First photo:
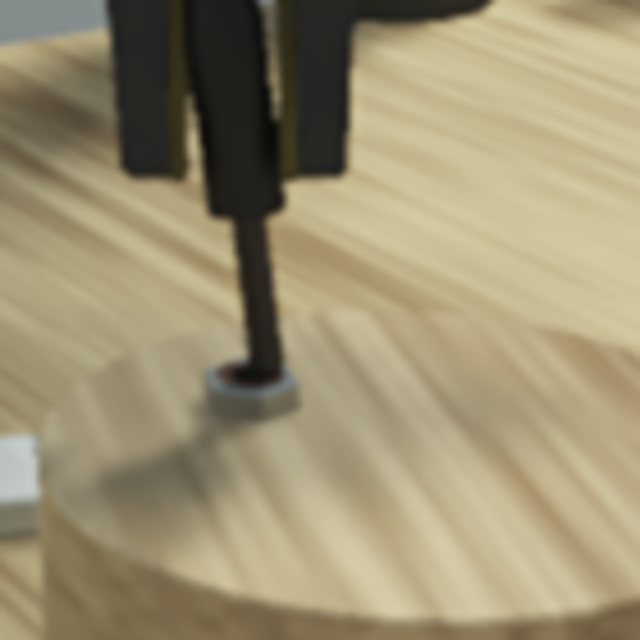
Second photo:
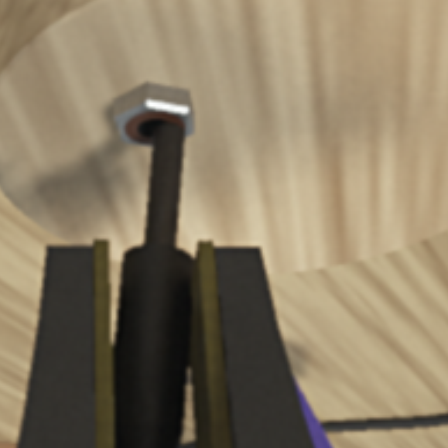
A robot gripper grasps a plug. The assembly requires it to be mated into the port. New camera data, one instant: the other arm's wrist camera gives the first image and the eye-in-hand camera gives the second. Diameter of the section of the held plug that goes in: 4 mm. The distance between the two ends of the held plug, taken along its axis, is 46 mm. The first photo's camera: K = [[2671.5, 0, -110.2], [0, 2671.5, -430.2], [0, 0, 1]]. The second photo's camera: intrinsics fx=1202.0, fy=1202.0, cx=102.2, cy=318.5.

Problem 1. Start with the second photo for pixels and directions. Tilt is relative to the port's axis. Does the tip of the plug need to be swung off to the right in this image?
No.
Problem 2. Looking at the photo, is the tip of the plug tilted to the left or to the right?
To the right.
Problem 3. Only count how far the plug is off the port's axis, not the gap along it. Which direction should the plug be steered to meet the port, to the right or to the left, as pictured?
It should be steered to the left.
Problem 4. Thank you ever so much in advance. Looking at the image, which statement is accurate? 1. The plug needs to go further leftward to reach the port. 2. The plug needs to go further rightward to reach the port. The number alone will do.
1
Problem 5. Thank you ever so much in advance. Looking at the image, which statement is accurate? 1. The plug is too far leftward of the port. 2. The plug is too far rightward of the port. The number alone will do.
2
